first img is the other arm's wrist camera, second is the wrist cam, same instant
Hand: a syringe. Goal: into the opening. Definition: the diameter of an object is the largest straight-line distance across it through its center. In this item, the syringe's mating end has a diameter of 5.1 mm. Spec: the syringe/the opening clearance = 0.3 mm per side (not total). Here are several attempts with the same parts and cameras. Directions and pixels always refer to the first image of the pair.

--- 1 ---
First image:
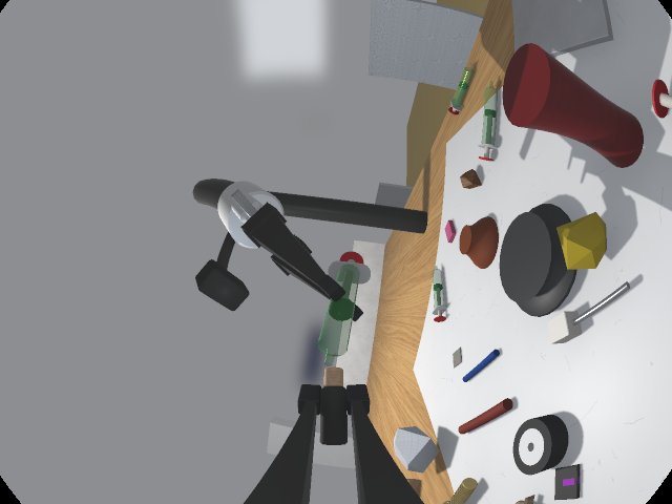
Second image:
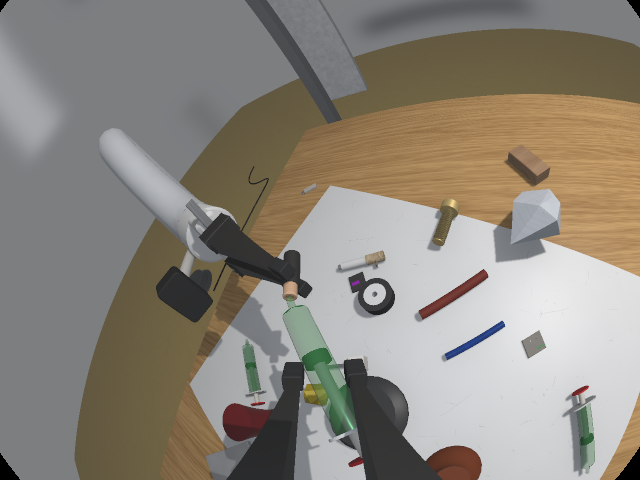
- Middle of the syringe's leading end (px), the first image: [328, 364]
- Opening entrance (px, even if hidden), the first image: [333, 369]
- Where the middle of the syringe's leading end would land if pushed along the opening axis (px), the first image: [328, 369]
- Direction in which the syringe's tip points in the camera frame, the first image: [-0.17, 0.46, -0.87]

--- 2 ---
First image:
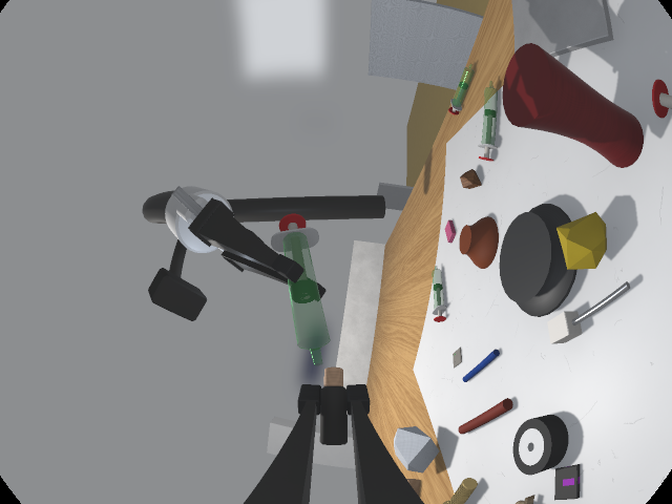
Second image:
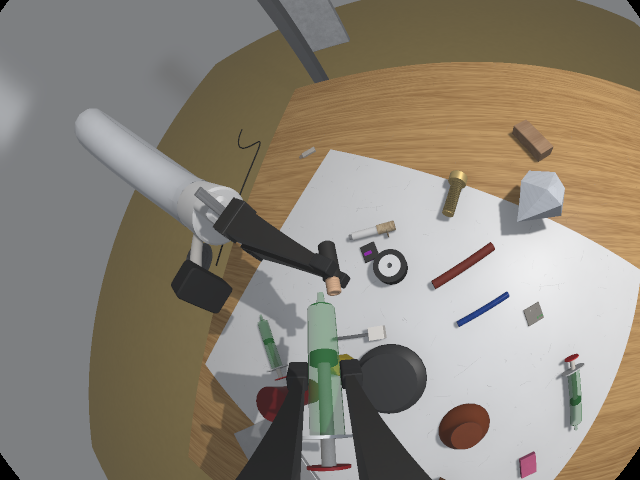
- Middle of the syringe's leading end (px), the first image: [318, 364]
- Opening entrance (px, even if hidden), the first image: [333, 369]
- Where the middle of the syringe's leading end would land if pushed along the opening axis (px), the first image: [318, 365]
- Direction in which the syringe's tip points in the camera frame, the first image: [0.22, 0.70, -0.68]

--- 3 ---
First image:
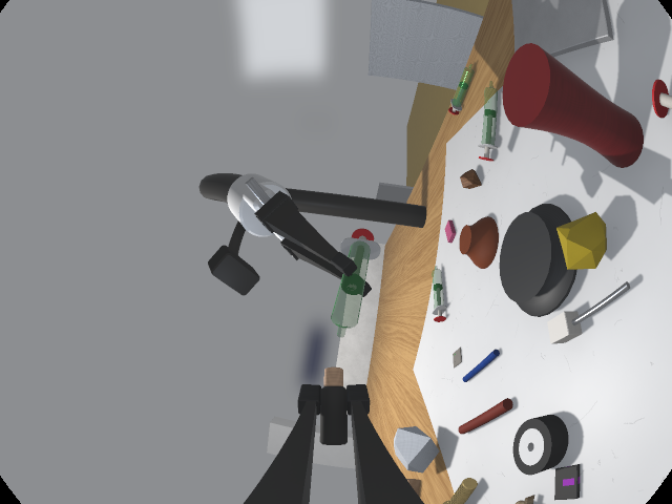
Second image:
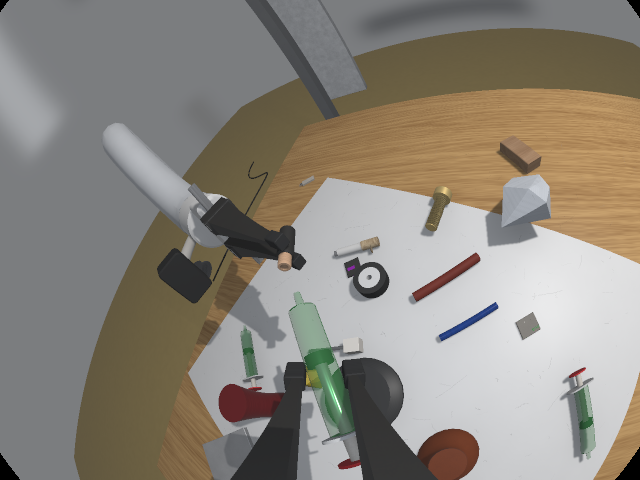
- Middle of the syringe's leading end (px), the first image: [340, 335]
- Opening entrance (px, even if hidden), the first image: [333, 369]
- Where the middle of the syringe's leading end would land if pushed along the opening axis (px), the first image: [341, 373]
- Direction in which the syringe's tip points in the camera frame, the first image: [-0.21, 0.56, -0.80]

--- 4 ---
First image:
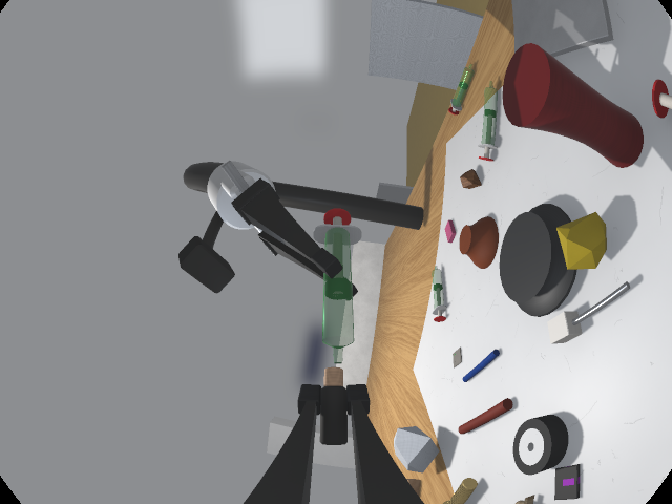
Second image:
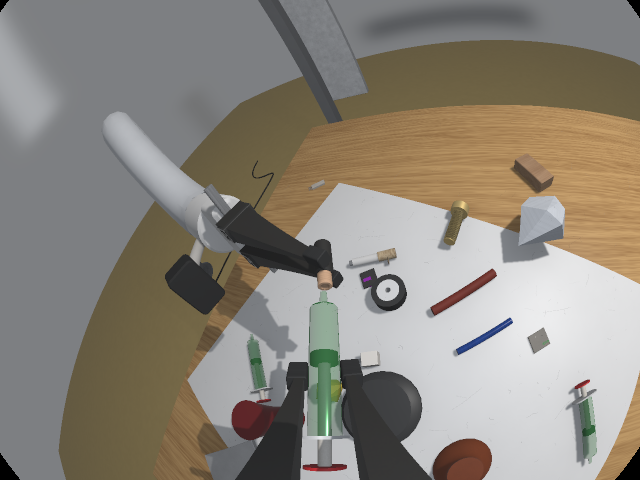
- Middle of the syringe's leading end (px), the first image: [338, 363]
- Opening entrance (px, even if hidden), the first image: [333, 369]
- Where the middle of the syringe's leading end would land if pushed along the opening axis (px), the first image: [338, 368]
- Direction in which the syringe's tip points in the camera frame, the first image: [0.00, 0.76, -0.65]
